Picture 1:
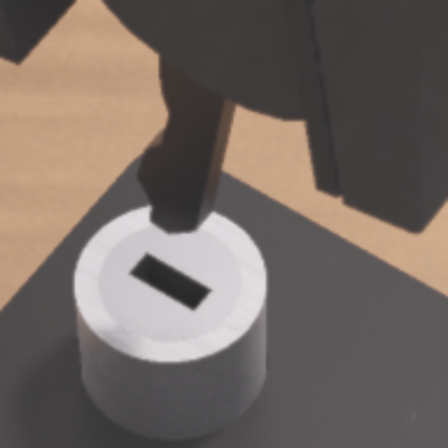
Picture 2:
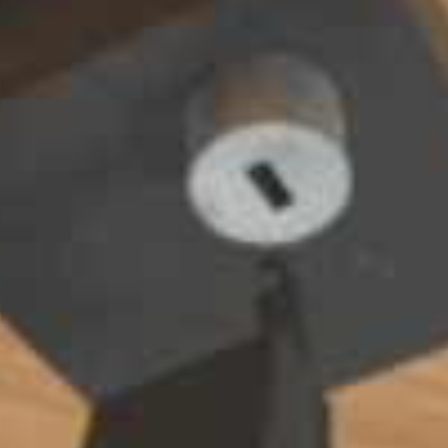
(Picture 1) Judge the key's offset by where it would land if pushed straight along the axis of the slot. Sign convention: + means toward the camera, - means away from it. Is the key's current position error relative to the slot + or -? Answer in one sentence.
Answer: The error is +.
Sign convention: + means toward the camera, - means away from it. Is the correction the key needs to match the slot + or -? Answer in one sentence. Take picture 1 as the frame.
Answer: The correction is -.
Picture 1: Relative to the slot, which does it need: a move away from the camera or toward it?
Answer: away
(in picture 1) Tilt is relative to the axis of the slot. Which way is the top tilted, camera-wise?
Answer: Toward the camera.
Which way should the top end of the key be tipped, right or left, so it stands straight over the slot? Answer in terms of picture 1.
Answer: It should be tipped left.
